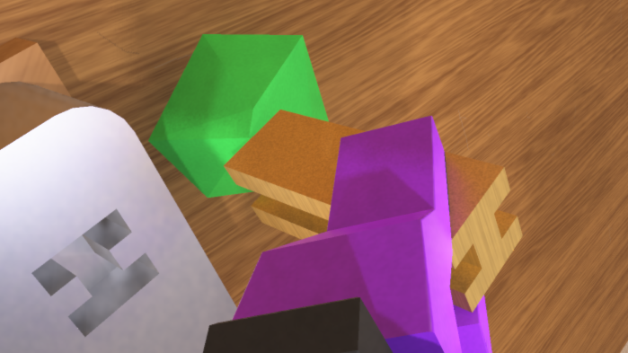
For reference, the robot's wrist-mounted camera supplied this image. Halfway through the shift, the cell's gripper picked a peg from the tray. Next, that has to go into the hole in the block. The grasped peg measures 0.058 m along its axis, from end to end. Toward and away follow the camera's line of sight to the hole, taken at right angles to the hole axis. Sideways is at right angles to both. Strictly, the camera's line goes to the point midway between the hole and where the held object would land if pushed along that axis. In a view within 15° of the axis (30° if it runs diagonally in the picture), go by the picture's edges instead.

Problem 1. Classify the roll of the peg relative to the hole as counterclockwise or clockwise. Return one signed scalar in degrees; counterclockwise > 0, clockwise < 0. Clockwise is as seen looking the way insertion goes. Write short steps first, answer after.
Across its leading end, its midline runs from (243, 195) to (296, 139)
Matched to the hole, that would run from (241, 191) to (298, 143)
So it's rolled about 7° counterclockwise
=> 7
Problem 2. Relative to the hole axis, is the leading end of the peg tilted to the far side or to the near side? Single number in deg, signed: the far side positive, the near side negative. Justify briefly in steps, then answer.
Leading end at (270, 166)
50 mm back along its center line: (448, 227)
If it were straight, that would be at (448, 227)
The difference has a component of 0.0 px to the far side
At about 2.91 px/mm, that's 0.0 / 2.91 = 0.0 mm
Its rear end leans asin(0.0 / 50) = 0° that way
=> 0
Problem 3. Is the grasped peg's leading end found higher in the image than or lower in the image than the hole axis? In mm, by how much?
Higher, 36.5 mm
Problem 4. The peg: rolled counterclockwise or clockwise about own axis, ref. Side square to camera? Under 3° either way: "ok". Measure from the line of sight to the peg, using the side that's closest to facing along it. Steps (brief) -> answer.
Across its leading end, its midline runs from (243, 195) to (296, 139)
Square to the camera, that would run from (257, 205) to (284, 128)
So it's rolled about 32° clockwise
=> Clockwise
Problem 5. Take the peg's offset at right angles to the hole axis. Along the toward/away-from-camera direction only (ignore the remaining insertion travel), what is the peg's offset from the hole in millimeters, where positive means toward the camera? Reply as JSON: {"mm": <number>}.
{"mm": -19.0}
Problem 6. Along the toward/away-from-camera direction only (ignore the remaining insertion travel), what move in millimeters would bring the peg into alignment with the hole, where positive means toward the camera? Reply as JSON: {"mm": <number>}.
{"mm": 19.0}
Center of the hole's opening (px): (100, 273)
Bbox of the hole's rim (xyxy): [33, 215, 157, 330]
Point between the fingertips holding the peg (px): (414, 197)
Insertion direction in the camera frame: [-0.76, -0.24, 0.61]
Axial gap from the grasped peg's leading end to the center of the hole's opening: 10.8 mm
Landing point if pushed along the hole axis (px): (241, 156)
